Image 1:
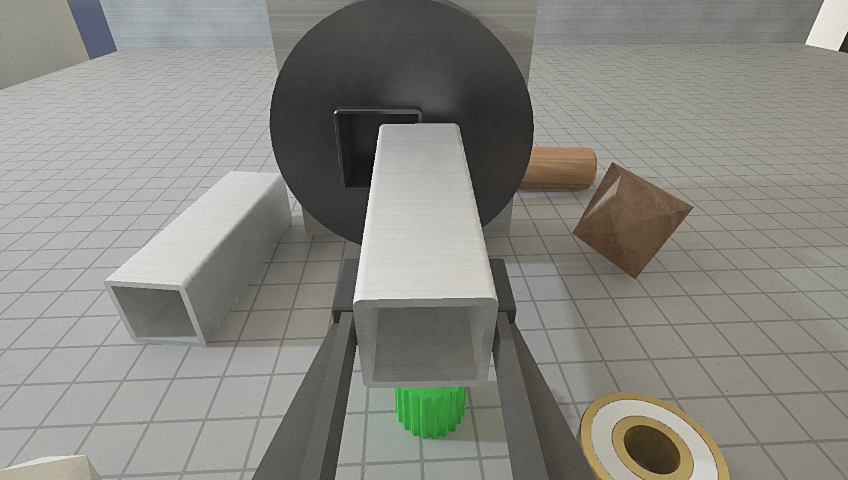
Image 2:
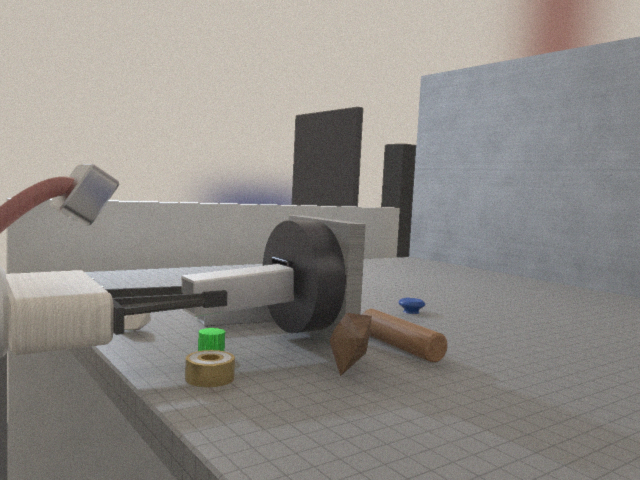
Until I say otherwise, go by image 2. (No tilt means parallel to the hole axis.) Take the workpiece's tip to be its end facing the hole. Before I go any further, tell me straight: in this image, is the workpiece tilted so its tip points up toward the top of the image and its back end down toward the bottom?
Yes
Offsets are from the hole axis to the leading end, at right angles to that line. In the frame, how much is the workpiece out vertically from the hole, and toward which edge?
5.6 mm, toward the bottom edge
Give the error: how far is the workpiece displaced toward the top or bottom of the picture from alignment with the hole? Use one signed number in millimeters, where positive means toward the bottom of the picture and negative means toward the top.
+5.6 mm
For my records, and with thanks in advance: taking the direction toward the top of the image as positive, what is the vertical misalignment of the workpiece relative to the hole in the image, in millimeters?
-5.6 mm
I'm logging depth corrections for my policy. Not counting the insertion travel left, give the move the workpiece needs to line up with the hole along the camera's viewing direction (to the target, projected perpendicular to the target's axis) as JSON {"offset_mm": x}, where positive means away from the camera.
{"offset_mm": 14.7}
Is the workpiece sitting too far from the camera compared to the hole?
No
